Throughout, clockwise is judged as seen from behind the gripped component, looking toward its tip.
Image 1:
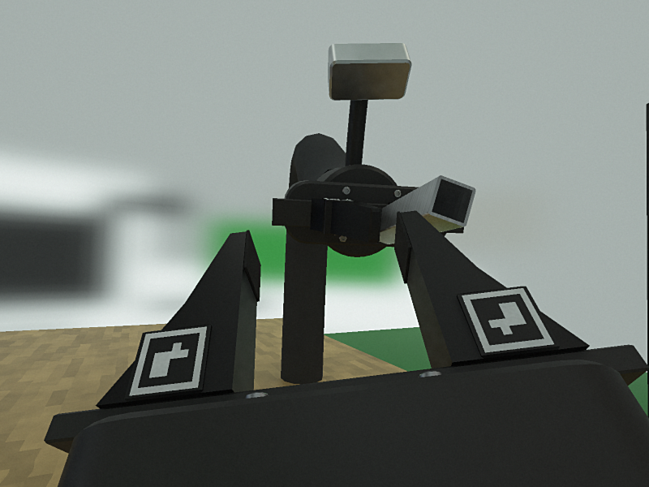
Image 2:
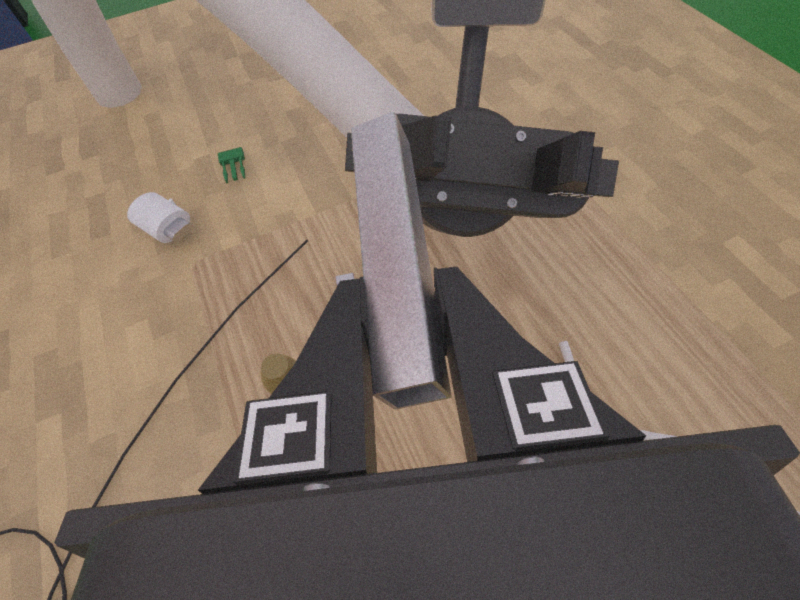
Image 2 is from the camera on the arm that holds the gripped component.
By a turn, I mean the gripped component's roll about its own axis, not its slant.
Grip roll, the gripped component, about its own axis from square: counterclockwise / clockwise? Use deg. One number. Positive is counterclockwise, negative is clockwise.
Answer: +17
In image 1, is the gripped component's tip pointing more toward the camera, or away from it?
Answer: Toward
